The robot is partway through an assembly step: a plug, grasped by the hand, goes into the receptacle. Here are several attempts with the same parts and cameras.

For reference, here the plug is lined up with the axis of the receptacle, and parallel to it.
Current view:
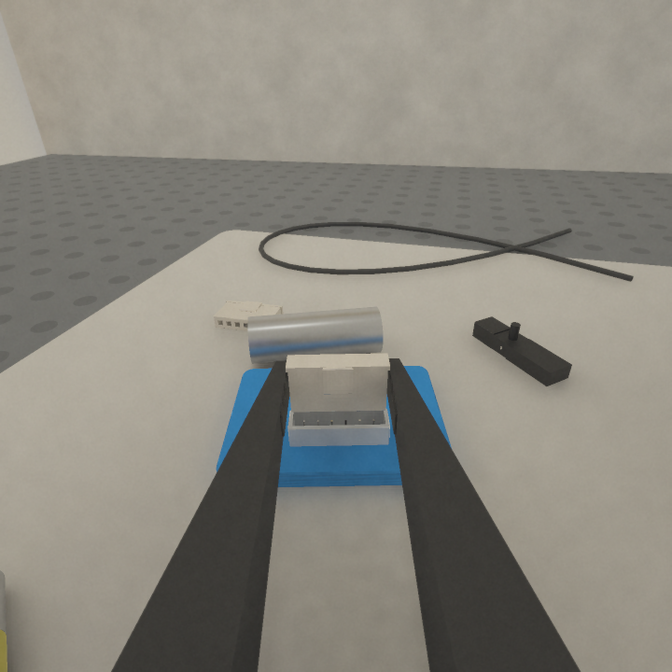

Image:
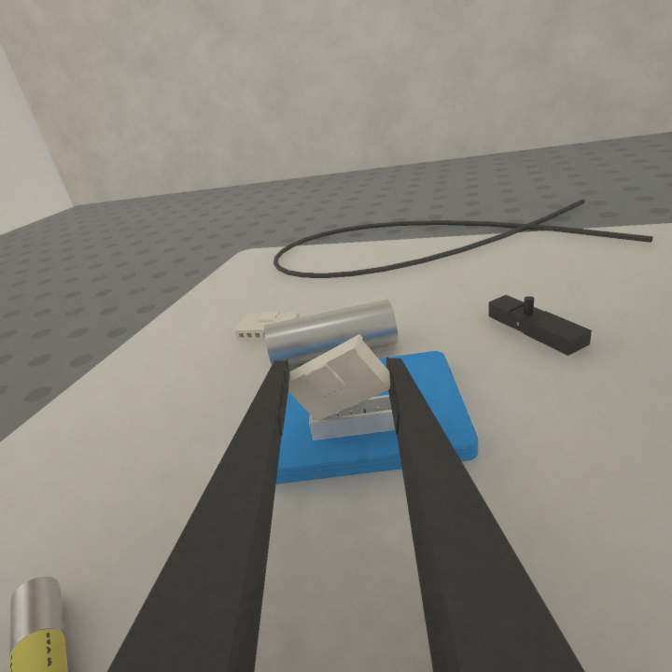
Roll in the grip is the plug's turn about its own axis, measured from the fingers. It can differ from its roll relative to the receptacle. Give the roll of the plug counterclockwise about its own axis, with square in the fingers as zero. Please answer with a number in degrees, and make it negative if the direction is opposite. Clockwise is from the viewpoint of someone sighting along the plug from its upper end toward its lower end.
-20.4
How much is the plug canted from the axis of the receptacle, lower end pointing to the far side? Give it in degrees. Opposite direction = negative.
-8.6

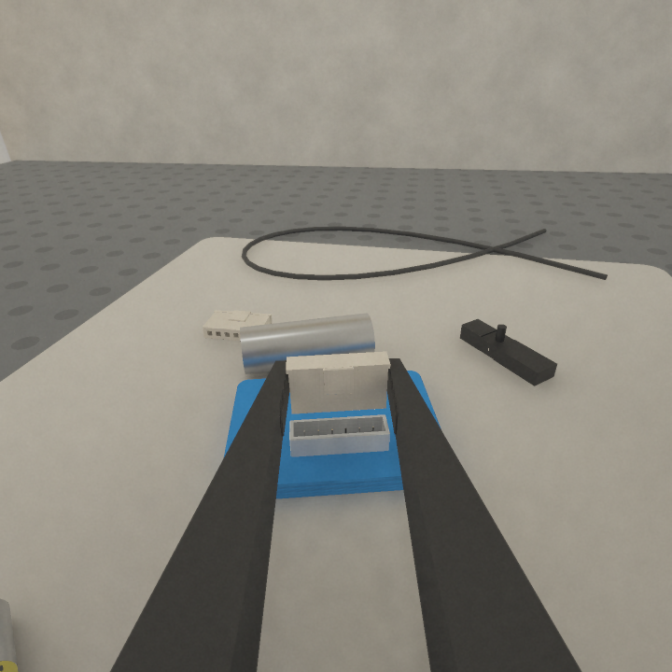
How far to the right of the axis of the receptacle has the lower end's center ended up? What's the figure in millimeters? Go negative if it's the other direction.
0
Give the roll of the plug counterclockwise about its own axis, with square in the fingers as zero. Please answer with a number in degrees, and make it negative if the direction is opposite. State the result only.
3.6
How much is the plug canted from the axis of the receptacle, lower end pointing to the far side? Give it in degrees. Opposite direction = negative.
0.0

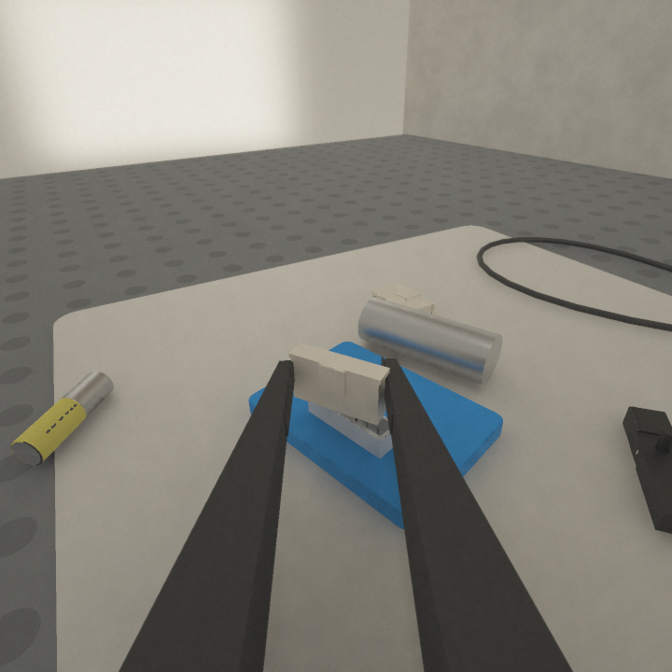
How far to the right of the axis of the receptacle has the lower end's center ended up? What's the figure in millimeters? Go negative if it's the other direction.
-5
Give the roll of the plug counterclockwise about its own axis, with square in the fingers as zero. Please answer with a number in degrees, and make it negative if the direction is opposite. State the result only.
-28.5
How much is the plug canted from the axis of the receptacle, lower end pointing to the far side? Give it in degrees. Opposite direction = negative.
0.0

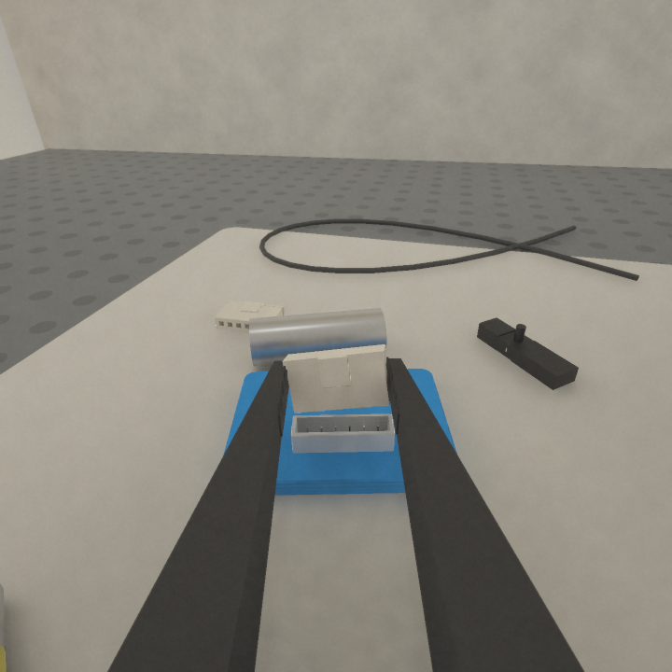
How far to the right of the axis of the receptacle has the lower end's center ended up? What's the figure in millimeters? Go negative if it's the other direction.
0
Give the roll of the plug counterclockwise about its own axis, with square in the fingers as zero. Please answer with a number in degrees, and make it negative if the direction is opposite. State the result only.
-8.7
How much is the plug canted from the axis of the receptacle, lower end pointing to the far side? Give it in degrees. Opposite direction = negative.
-17.9
